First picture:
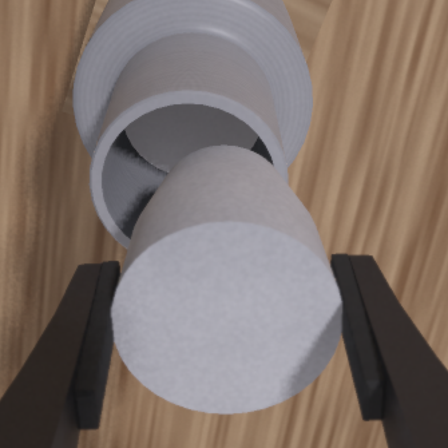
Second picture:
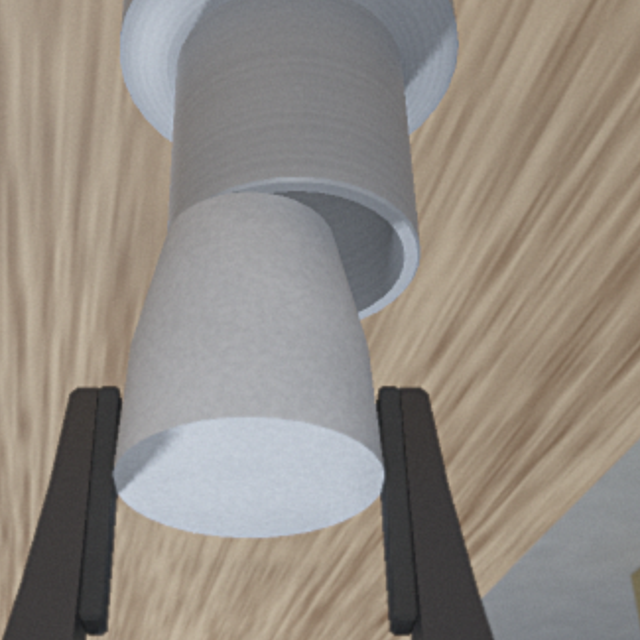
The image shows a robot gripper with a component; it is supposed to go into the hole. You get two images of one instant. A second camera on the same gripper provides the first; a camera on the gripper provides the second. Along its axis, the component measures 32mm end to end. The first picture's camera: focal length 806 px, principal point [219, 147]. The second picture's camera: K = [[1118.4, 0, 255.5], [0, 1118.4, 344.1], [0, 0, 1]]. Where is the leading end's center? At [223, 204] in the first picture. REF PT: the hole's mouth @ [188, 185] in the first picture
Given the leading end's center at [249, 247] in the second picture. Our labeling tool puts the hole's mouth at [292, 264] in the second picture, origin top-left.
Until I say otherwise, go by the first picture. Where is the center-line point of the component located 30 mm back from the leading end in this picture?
[227, 314]

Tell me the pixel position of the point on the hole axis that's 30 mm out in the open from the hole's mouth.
[183, 291]

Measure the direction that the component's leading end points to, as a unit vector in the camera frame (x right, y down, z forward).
[-0.01, -0.40, 0.92]

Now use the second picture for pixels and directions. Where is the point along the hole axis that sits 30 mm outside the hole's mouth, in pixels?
[297, 480]

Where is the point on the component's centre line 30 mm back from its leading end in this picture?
[248, 467]

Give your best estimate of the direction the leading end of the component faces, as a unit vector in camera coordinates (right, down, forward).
[0.00, -0.84, 0.54]

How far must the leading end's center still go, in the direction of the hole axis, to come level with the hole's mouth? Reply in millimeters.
0.1 mm

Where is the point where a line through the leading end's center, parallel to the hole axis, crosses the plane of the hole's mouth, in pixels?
[249, 246]

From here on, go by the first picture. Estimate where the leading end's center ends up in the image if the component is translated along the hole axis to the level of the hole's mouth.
[223, 203]

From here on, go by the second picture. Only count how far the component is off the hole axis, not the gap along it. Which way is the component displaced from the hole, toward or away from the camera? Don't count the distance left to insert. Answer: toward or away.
toward

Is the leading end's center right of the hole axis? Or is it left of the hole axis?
Left

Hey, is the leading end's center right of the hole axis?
No
